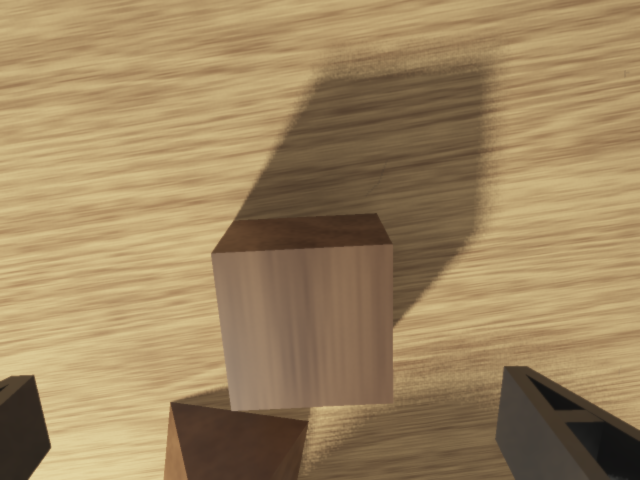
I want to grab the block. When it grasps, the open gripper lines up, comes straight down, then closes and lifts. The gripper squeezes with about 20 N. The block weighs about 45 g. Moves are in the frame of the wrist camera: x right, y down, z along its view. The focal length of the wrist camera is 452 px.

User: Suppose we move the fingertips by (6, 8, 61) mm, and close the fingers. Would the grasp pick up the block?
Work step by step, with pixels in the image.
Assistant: Open fingertips: (175, 366) and (444, 361)
Their height above the table: 14 mm
Way in: clear.
The fingers overlap it by 19 mm from their tips.
Width at the pads: 46 mm
Once gripped, the pads press on it head-on.
Weight: about 45 g
Center of mass: (308, 306), 21 mm horizontally from the middle of where it's gripped
The pads can hold that.
Answer: Yes.

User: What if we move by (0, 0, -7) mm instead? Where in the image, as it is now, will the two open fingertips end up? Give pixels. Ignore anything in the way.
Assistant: (17, 427) and (515, 418)

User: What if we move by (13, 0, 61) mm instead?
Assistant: (196, 341) and (464, 336)
